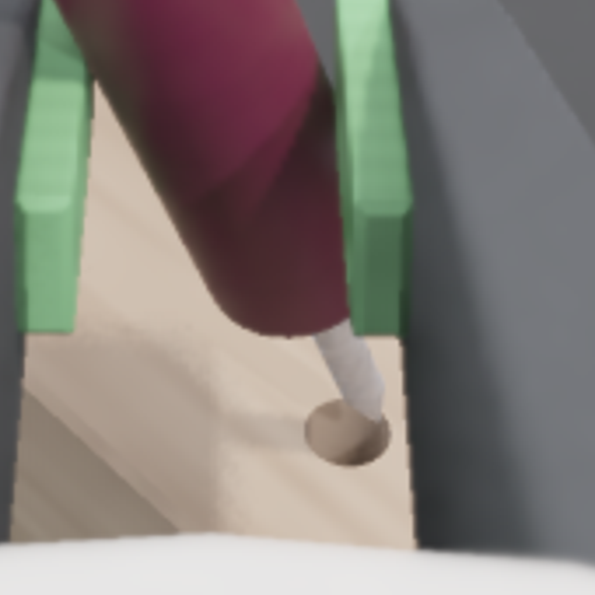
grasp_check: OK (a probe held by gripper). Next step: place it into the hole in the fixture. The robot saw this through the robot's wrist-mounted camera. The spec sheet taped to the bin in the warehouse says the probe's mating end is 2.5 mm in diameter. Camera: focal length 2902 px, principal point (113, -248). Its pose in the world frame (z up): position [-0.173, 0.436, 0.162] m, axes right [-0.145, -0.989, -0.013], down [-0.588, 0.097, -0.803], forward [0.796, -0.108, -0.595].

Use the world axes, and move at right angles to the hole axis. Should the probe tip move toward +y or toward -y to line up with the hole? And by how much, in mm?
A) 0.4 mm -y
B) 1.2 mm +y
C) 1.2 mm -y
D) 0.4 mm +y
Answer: B
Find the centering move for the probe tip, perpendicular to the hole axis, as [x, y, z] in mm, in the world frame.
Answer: [1.9, 1.2, 0.0]
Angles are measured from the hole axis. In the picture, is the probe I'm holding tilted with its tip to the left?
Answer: No
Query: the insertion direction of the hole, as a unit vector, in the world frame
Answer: [0.00, 0.00, -1.00]
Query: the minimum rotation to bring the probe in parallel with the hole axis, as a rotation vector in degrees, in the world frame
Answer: [18, 10, 0]
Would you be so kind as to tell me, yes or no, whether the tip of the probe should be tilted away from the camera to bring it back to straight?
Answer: No
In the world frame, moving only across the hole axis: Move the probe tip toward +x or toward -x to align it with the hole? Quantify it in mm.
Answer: +x, 1.9 mm
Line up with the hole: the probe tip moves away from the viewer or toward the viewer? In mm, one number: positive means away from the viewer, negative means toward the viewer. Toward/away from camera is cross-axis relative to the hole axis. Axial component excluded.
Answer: 1.5
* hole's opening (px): (347, 432)
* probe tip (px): (377, 419)
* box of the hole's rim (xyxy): [304, 398, 391, 466]
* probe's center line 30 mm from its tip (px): (240, 133)
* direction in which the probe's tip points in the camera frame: [0.28, 0.62, 0.73]
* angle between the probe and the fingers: 61.4°
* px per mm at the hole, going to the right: 17.9
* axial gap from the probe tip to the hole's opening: 3.0 mm
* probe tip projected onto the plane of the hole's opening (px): (375, 455)
